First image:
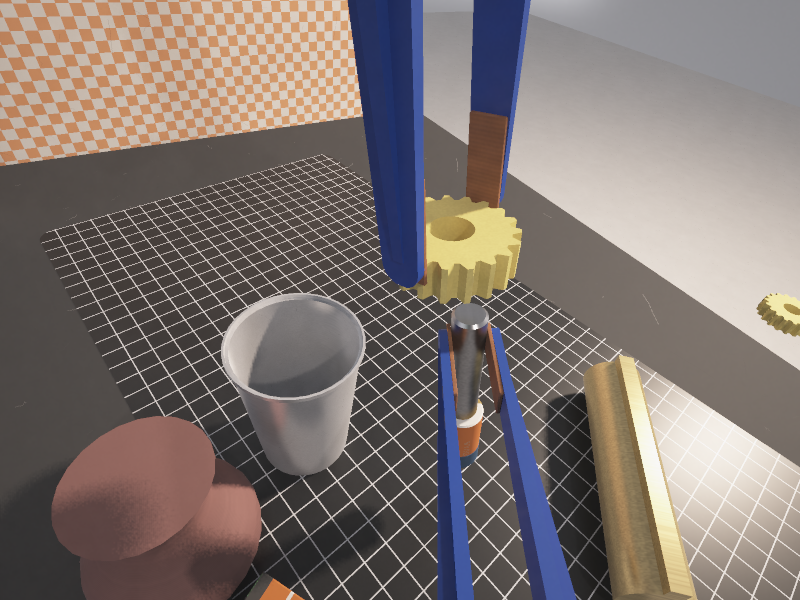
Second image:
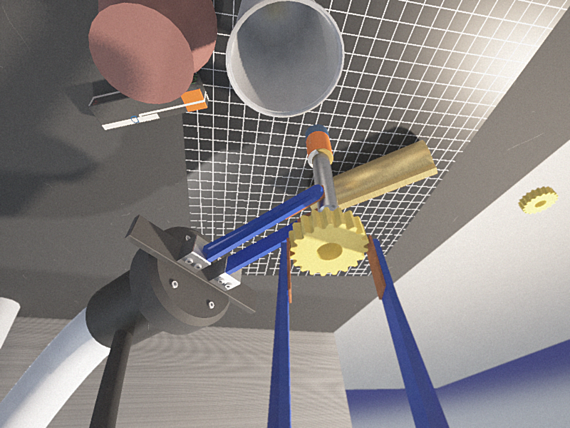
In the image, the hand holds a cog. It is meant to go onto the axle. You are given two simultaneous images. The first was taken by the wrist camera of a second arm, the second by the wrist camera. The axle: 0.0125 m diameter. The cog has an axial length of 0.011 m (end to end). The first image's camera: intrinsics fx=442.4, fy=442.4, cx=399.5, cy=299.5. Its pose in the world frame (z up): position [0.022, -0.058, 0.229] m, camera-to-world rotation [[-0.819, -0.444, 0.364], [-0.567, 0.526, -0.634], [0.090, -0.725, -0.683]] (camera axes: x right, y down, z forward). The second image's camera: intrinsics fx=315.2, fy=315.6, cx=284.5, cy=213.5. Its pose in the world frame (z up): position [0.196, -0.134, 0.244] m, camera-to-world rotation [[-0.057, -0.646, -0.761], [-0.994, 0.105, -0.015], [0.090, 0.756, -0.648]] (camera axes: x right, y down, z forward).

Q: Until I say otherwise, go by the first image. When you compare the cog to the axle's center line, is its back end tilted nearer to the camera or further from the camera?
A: further
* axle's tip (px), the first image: (470, 313)
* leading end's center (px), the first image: (449, 261)
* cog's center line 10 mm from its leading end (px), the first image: (451, 232)
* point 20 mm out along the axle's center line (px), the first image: (474, 267)
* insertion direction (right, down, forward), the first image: [0.05, 0.73, 0.69]
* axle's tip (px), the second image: (329, 213)
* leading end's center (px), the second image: (325, 234)
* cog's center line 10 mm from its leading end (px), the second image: (328, 249)
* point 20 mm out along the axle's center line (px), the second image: (332, 239)
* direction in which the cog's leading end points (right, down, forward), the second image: [-0.06, -0.68, 0.73]
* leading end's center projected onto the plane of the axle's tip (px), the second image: (321, 206)
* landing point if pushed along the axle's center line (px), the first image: (447, 314)
